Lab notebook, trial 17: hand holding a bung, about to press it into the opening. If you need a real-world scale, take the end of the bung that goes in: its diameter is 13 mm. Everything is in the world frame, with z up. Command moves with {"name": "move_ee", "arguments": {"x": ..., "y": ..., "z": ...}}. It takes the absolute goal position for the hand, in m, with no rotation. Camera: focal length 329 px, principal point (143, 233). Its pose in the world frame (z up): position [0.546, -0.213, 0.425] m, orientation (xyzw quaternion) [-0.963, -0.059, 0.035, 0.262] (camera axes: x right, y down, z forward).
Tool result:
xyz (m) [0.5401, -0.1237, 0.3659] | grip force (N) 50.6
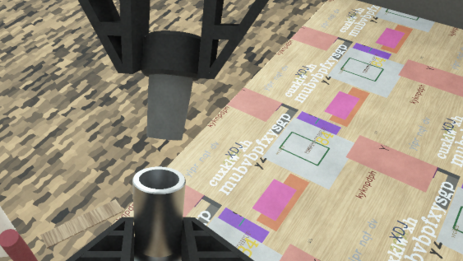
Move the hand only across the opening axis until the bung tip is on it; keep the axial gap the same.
{"name": "move_ee", "arguments": {"x": 0.5388, "y": -0.1249, "z": 0.3663}}
